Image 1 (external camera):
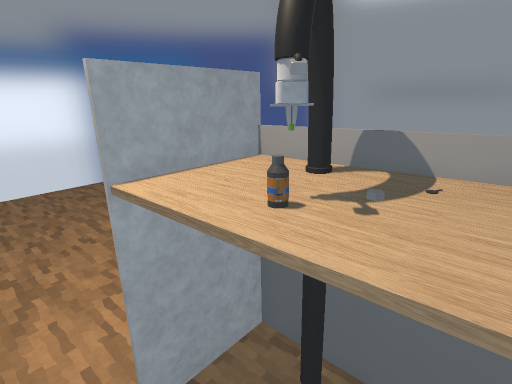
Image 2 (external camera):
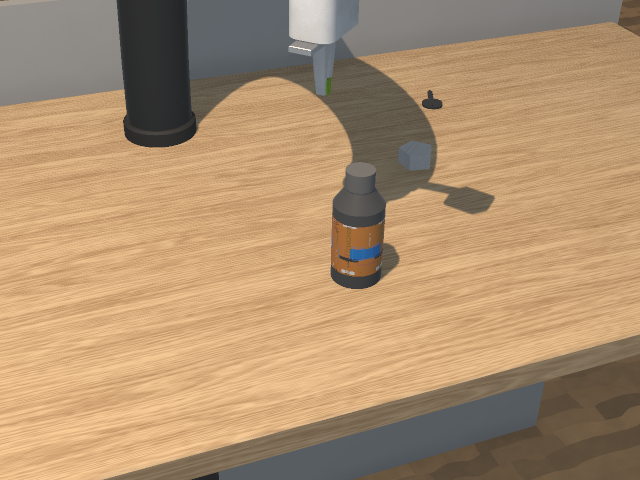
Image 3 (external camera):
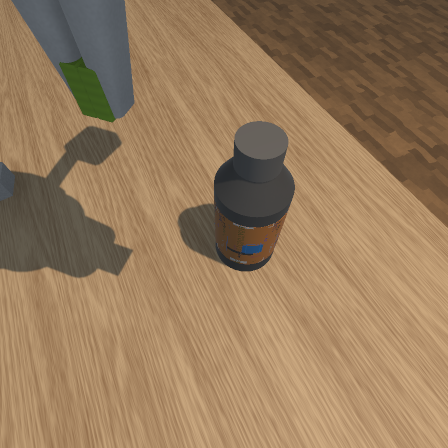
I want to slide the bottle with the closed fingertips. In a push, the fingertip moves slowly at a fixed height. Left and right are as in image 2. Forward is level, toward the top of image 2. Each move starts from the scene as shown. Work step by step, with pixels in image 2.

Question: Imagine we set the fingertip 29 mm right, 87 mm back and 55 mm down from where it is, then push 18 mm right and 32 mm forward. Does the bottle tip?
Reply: Center of mass: (357, 231)
Path: (354, 191) to (373, 173)
The push is 112 mm up, and the edge of the base is 25 mm past the center of mass.
Tipping takes table friction over about 0.2, and most tables have more.
Answer: Yes.

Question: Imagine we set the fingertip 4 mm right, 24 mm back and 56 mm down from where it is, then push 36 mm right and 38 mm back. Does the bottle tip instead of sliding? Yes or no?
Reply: Center of mass: (357, 231)
Path: (325, 157) to (364, 177)
The push is 112 mm up, and the edge of the base is 25 mm past the center of mass.
Tipping takes table friction over about 0.2, and most tables have more.
Answer: Yes
